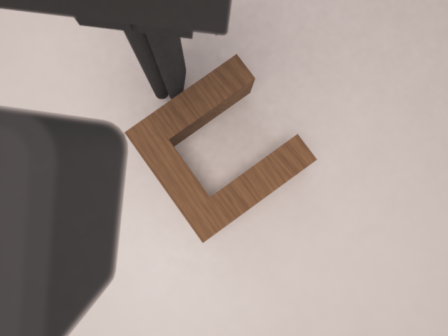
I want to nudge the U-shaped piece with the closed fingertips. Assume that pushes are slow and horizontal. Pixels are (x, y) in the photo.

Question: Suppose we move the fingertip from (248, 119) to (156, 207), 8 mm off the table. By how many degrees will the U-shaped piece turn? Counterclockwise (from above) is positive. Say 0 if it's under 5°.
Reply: 0
